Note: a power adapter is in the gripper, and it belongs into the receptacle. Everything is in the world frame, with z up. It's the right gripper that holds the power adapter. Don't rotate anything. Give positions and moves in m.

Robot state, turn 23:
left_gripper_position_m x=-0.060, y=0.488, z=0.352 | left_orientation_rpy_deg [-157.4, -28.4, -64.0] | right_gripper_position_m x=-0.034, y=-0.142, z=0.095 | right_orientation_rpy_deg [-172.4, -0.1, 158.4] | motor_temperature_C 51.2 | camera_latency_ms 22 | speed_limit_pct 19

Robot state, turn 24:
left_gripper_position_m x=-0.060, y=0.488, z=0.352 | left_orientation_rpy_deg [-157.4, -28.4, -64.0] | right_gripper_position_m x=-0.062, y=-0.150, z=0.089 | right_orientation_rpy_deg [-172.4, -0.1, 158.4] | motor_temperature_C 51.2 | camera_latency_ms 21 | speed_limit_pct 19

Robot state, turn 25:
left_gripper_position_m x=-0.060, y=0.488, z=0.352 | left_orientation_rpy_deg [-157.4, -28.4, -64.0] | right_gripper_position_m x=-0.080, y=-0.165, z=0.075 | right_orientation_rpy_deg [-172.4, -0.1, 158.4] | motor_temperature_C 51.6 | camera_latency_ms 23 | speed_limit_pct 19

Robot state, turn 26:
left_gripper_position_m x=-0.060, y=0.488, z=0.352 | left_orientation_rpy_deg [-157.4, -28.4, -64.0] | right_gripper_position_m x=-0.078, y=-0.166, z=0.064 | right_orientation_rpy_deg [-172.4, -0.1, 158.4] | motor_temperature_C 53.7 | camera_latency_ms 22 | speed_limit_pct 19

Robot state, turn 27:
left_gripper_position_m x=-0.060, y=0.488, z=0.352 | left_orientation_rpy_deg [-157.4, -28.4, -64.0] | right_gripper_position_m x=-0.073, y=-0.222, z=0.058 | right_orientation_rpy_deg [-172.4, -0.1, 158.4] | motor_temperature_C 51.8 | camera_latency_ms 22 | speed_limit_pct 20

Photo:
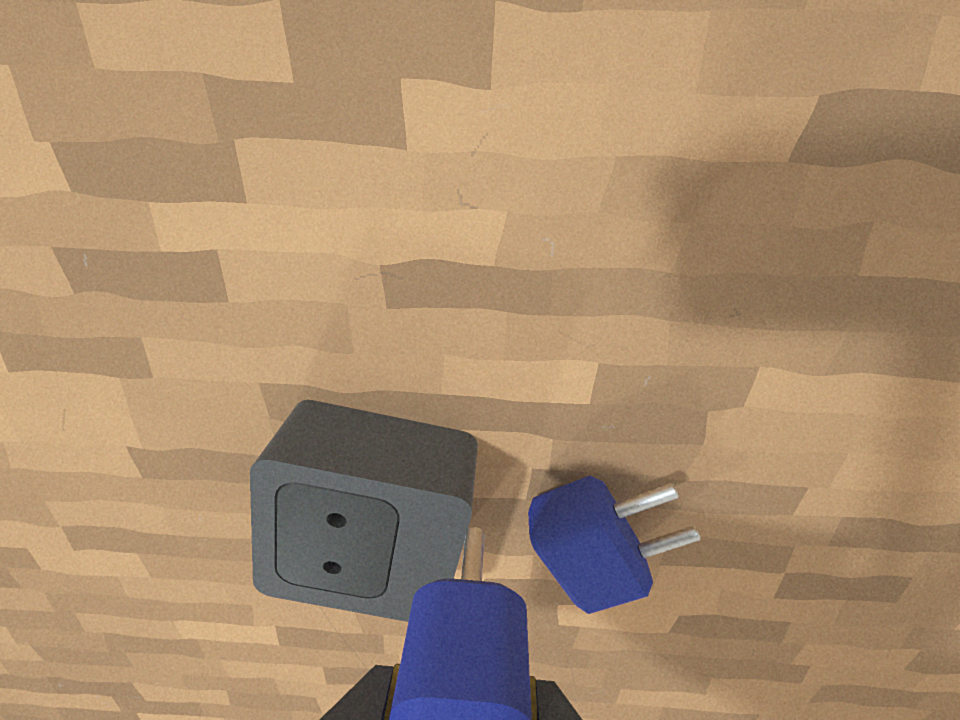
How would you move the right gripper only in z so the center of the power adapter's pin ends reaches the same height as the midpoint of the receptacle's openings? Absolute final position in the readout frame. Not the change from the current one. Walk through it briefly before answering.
Now at x=-0.073, y=-0.222, z=0.058
Move by x=0.000, y=0.000, z=-0.010
x: -0.073 + 0.000 = -0.073
y: -0.222 + 0.000 = -0.222
z: 0.058 - 0.010 = 0.048
=> x=-0.073, y=-0.222, z=0.048

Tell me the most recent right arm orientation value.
[-172.4, -0.1, 158.4]
